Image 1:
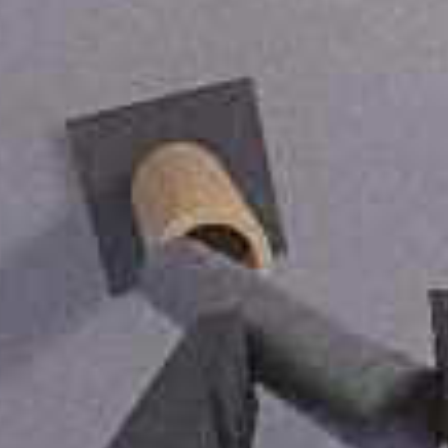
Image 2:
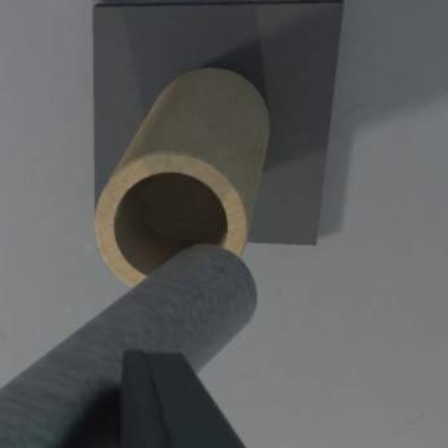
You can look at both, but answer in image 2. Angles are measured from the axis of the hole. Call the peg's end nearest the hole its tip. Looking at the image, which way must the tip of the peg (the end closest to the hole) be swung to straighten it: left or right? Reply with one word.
left
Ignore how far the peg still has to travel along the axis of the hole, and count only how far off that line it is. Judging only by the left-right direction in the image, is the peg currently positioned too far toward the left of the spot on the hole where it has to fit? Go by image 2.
No
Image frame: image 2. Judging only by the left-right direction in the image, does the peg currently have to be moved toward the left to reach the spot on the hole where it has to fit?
Yes
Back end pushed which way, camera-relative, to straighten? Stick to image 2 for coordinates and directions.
Toward the camera.
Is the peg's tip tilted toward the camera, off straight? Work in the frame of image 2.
Yes.
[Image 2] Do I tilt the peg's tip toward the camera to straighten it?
No.
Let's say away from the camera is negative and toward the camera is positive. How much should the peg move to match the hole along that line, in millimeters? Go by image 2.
+2.7 mm
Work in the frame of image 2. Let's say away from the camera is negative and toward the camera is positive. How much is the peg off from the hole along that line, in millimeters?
-2.7 mm
